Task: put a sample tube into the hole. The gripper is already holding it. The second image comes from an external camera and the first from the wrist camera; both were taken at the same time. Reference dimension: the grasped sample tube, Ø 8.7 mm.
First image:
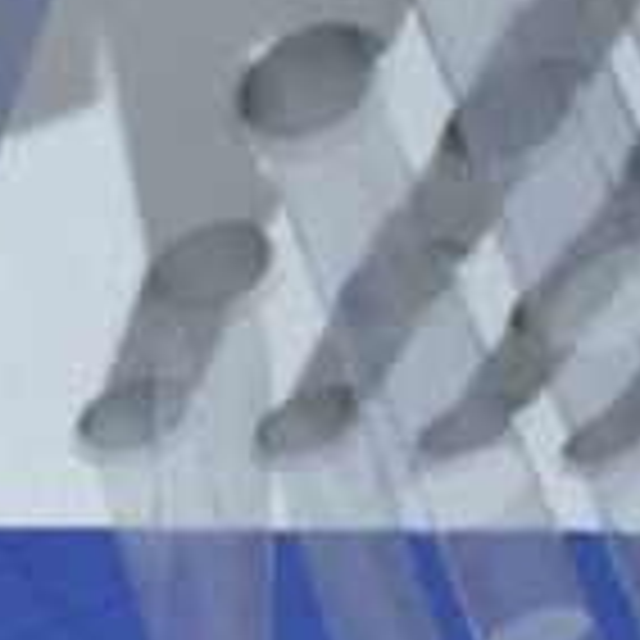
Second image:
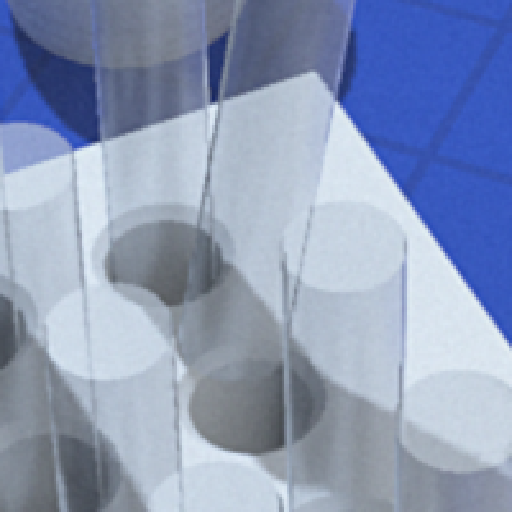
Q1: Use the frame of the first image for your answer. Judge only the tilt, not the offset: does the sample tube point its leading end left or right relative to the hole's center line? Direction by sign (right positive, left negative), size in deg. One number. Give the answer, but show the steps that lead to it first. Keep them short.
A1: Leading end at [213, 329]
20 mm back along its center line: [213, 554]
If it were straight, that would be at [286, 544]
The difference has a component of 72.5 px left
At about 13.54 px/mm, that's 72.5 / 13.54 = 5.4 mm
Its tail end leans asin(5.4 / 20) = 16° that way, so its leading end points right
Answer: 16

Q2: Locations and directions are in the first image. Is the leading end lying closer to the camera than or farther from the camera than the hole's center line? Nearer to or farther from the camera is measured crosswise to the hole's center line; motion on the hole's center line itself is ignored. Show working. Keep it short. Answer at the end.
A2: The first image: leading end at [213, 329], hole at [215, 277]
The second image: leading end at [231, 353], hole at [250, 397]
Let g be the gap along the axis, d the offset away from the first image's camera, and s the offset to the right in the first image
s ≈ -1.4 mm
In the first image it looks 3.4 mm out along the axis: 0.79 g + 0.62 d = 3.4
In the second image it looks -1.4 mm across the axis (right is positive): -0.86 d - 0.52 s = -1.4
Solving: g = 2.4 mm, d = 2.5 mm
Answer: farther

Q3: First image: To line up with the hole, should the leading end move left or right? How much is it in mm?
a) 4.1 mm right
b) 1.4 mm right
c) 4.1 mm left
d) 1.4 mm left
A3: b
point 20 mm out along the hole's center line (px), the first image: [289, 493]
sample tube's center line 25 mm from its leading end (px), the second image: [280, 81]
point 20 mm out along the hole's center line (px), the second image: [243, 216]
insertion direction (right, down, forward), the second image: [-0.01, 0.78, 0.62]
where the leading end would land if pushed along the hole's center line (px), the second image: [231, 374]
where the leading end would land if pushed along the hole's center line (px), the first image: [204, 304]

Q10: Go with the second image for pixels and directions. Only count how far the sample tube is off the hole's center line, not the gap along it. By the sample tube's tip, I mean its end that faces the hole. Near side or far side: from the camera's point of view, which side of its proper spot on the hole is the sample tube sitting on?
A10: Far side
